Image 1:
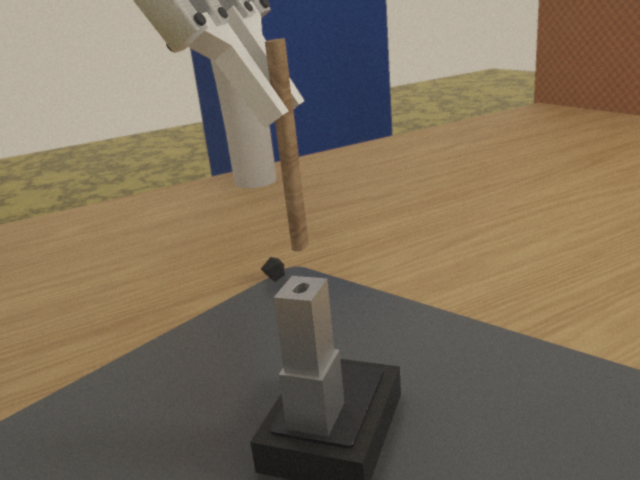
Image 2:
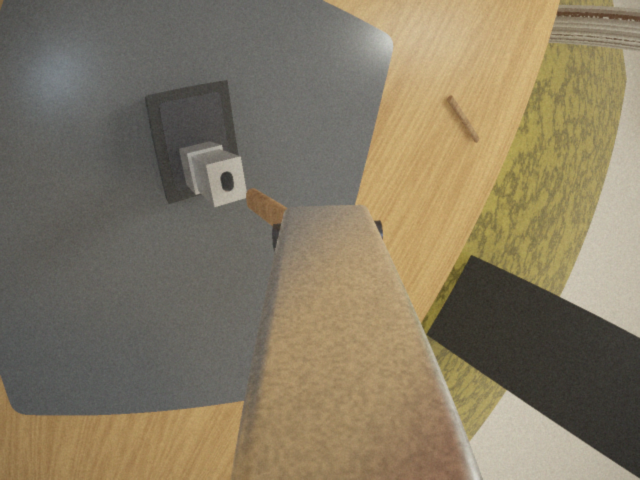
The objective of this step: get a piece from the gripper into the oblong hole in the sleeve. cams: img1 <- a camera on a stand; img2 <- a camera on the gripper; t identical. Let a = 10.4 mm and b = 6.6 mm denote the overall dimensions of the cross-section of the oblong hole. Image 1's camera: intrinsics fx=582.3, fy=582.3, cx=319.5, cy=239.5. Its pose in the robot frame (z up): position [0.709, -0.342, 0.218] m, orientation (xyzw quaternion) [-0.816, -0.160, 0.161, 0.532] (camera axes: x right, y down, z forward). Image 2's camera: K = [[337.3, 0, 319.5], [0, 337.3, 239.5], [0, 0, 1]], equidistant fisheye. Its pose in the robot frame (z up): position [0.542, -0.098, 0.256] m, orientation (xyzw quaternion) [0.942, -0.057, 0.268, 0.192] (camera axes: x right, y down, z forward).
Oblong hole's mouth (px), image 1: [301, 287]
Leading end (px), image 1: [300, 246]
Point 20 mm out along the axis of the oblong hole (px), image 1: [296, 248]
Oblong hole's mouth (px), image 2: [227, 181]
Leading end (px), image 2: [252, 198]
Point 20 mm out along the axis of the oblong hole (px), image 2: [240, 189]
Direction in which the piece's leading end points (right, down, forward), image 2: [-0.53, -0.35, 0.77]
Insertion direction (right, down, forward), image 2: [-0.53, -0.33, 0.78]
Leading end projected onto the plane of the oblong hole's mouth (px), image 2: [236, 188]
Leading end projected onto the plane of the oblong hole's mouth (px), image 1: [305, 293]

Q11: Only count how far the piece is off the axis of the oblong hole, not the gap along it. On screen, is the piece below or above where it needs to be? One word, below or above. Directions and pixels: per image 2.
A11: below

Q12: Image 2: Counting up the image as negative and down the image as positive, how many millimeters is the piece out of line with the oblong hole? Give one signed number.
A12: +4.3 mm

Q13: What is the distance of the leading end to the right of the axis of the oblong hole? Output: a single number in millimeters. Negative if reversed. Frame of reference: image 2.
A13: +4.6

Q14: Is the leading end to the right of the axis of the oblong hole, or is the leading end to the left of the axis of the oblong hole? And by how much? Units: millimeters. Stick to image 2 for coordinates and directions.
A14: Right, 4.6 mm

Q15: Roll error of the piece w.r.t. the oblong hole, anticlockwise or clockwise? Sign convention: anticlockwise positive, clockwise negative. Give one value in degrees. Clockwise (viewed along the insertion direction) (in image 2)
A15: -2
